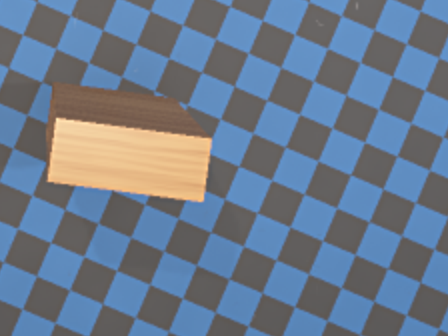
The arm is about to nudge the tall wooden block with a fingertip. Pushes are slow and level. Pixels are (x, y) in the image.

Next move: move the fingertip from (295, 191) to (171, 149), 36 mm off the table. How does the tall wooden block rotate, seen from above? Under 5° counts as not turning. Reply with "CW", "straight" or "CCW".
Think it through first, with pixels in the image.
In the image, it goes mostly left.
The center of mass is at (118, 134).
The push's line passes through the center of mass.
Pushing left, through the center of mass, slides it with almost no turn.
Answer: straight
